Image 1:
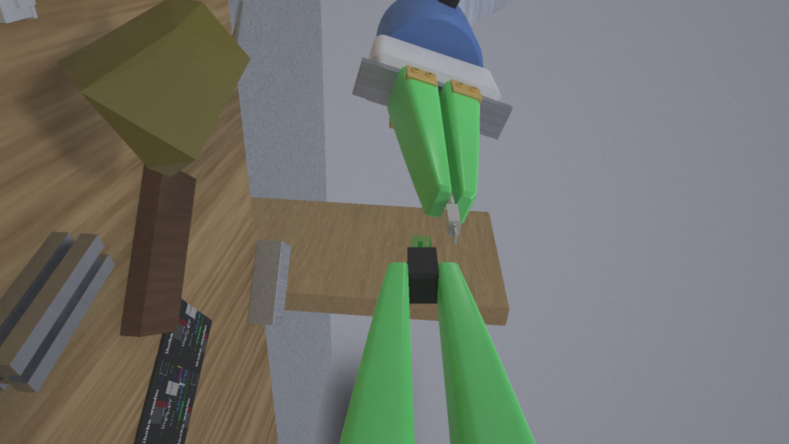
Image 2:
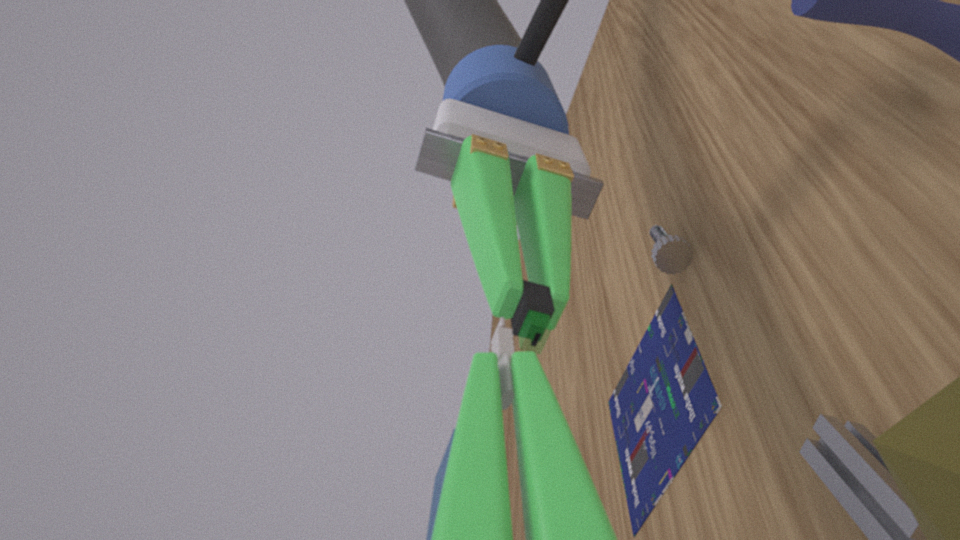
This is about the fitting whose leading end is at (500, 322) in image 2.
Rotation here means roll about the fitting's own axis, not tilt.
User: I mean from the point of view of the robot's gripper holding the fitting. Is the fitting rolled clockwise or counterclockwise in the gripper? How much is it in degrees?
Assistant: Clockwise, 17°

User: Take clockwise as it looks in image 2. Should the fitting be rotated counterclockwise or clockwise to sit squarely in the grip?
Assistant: Counterclockwise

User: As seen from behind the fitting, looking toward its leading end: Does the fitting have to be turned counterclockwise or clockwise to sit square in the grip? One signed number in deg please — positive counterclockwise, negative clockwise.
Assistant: +17
